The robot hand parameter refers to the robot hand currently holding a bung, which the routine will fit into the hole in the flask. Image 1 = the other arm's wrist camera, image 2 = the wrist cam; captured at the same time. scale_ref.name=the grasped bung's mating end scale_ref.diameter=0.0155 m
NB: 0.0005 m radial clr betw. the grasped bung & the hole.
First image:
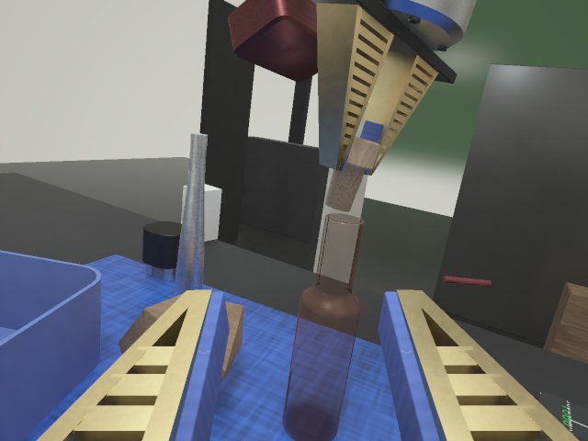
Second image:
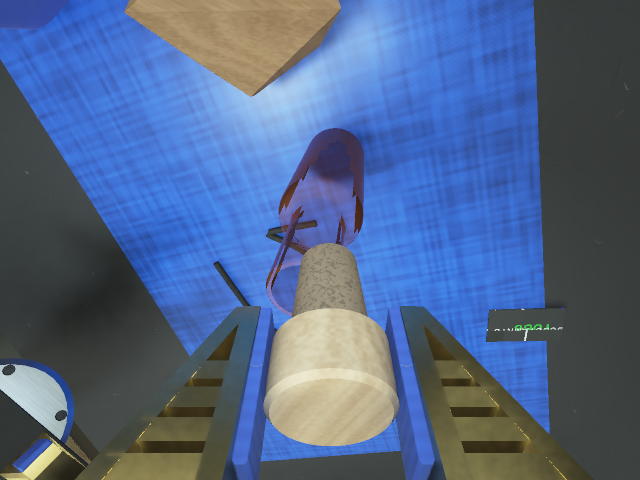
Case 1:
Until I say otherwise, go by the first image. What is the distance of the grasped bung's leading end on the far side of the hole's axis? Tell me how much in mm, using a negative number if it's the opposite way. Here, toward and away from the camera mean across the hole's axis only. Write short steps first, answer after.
The first image: tip at [337, 207], hole at [345, 218]
The second image: tip at [328, 265], hole at [301, 291]
Let g be the gap along the axis, d the offset away from the first image's camera, and s the offset to the right in the first image
s ≈ -4.8 mm
In the first image it looks 5.2 mm out along the axis: 0.97 g + 0.24 d = 5.2
In the second image it looks 4.8 mm across the axis (right is positive): 0.71 d + 0.71 s = 4.8
Solving: g = 2.5 mm, d = 11.6 mm
Final answer: 11.6
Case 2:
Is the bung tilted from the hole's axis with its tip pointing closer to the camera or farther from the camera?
closer
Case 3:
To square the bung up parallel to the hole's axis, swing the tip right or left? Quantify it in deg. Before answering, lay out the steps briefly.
Tip at [337, 207]
30 mm back along its center line: [355, 151]
If it were straight, that would be at [346, 149]
The difference has a component of 8.6 px right
At about 1.99 px/mm, that's 8.6 / 1.99 = 4.3 mm
Its tail end leans asin(4.3 / 30) = 8° that way, so its tip points left
Final answer: right, 8°
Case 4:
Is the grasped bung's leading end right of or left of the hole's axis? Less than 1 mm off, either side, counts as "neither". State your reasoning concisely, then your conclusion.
Tip at [337, 207], hole at [345, 218]
Gap along the axis ≈ 2.5 mm
Pushed straight in, it lands at [336, 211]
Its miss has a component of 9.5 px left
Scale that way ≈ 1.97 px/mm
Offset = 9.5 / 1.97 = 4.8 mm
Final answer: left
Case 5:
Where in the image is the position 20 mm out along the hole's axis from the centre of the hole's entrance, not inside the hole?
[351, 178]
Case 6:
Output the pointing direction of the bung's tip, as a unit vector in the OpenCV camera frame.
[-0.28, 0.93, 0.23]
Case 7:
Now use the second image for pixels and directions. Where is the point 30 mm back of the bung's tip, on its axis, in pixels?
[330, 375]
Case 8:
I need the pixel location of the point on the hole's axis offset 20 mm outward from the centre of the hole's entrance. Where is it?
[287, 348]
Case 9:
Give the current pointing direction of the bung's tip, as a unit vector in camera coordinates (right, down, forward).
[0.00, -0.57, 0.82]
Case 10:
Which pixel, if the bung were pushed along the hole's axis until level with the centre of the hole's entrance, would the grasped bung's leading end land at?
[329, 260]
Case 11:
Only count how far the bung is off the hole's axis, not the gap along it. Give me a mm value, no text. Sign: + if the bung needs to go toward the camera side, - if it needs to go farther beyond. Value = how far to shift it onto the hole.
-11.4
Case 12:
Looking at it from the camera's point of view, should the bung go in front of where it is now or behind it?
behind
